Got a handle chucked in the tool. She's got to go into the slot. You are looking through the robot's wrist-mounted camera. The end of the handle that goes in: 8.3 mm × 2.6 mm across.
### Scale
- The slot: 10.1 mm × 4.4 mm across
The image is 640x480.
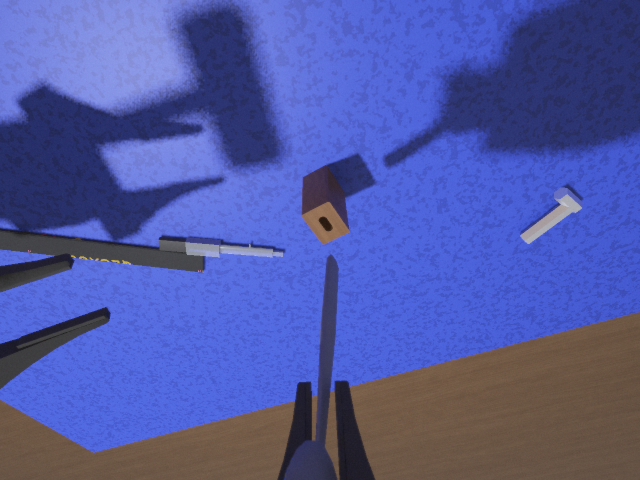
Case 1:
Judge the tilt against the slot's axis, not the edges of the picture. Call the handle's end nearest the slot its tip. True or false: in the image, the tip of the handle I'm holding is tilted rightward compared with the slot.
True
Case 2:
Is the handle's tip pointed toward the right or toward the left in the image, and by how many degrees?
Toward the right, 5°
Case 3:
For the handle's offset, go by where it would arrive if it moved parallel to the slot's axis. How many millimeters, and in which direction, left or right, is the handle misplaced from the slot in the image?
2 mm, right
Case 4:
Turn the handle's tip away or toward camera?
toward
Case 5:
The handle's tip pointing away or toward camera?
away
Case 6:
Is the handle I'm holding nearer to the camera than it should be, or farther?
It's nearer than it should be.
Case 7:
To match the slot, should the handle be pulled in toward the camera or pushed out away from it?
Pushed out
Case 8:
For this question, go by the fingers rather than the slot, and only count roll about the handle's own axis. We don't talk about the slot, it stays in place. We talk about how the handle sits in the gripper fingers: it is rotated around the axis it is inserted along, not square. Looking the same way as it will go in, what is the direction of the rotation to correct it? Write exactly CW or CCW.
CW
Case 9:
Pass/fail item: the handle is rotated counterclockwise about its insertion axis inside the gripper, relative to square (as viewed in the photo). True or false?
True
